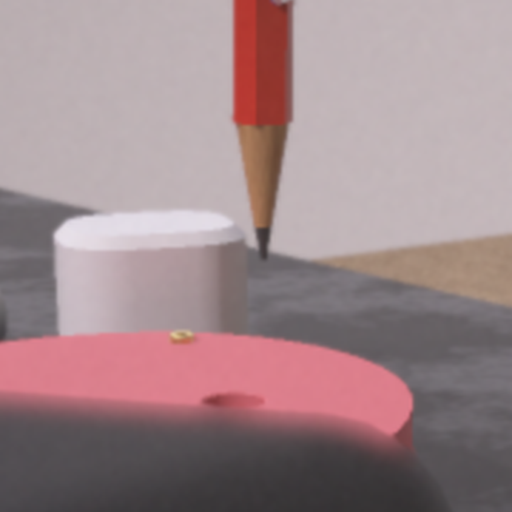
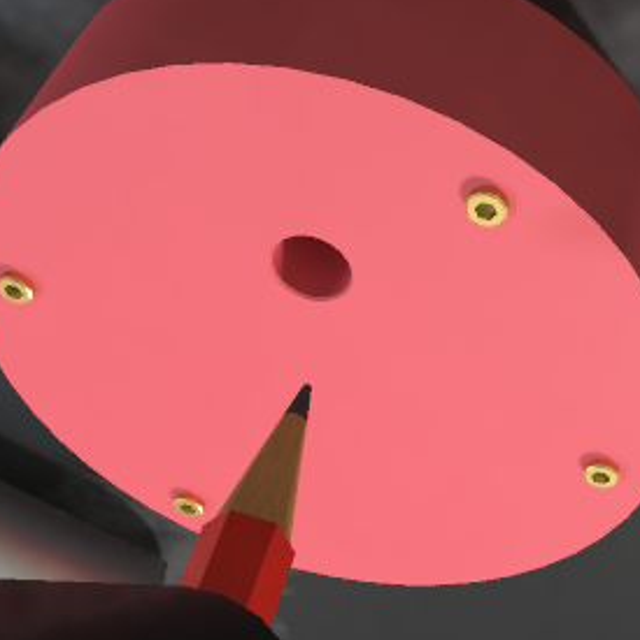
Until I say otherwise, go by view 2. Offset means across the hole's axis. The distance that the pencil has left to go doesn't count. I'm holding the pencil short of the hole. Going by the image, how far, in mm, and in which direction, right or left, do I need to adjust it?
4.7 mm, left

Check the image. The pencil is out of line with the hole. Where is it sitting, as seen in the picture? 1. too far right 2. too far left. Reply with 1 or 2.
1

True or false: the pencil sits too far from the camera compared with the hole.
False
